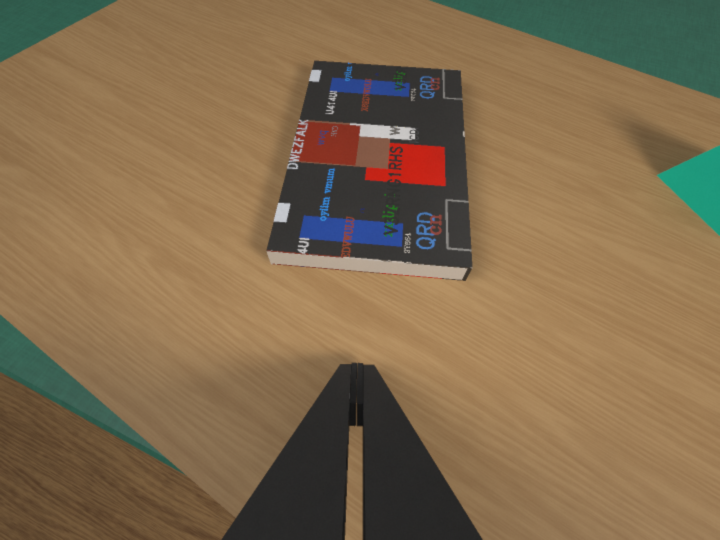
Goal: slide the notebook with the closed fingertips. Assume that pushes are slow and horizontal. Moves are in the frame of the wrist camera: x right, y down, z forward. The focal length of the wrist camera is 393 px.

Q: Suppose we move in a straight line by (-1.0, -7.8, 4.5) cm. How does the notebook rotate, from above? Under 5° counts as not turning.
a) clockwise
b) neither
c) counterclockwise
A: a

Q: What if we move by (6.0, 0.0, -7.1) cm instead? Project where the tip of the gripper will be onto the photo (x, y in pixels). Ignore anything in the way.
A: (616, 455)
